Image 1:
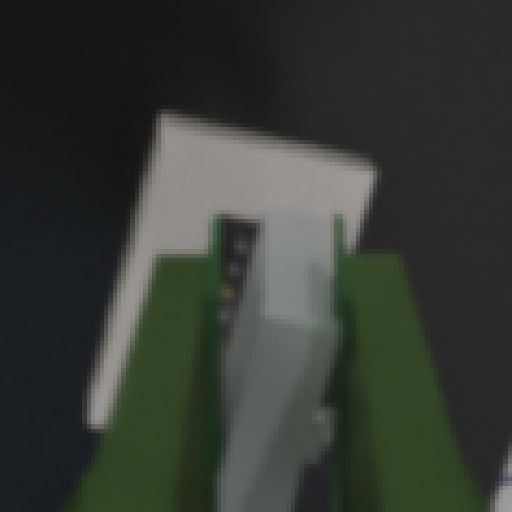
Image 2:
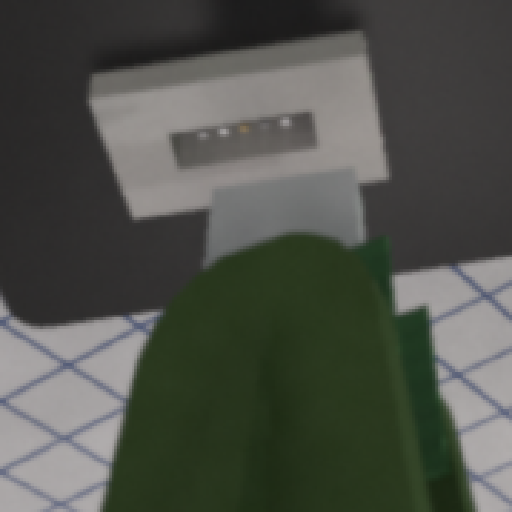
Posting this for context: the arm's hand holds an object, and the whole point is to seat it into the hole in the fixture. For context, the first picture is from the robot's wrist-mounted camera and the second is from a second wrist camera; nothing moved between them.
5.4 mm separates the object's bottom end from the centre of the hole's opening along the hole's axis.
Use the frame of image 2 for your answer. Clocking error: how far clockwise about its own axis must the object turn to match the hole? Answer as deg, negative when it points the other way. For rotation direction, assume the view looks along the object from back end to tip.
2
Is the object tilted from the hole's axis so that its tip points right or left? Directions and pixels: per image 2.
Right
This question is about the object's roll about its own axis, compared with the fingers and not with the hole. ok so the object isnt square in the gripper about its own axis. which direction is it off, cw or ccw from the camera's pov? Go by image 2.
cw
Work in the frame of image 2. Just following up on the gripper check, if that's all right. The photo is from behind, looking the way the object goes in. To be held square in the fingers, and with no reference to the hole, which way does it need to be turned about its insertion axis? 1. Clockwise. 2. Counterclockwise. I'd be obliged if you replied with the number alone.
2
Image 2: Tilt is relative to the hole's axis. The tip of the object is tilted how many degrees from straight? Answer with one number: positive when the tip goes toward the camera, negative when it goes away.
-8°
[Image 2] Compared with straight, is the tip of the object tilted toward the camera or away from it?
The tip is tilted 8° away from the camera.
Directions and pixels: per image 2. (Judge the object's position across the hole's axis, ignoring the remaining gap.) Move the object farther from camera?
No
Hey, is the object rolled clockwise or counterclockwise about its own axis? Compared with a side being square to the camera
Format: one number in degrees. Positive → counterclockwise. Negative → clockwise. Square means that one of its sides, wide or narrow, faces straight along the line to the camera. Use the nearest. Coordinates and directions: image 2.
12
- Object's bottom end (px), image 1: (274, 289)
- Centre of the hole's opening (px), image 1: (230, 299)
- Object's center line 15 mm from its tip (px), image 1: (273, 371)
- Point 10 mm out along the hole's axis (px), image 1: (247, 351)
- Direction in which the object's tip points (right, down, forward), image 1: [0.00, -0.33, 0.94]
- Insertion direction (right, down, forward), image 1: [-0.15, -0.34, 0.93]
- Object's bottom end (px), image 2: (287, 194)
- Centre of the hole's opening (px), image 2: (244, 140)
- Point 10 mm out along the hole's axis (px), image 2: (246, 231)
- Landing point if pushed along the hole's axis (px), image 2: (284, 147)
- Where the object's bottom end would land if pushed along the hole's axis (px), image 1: (263, 263)
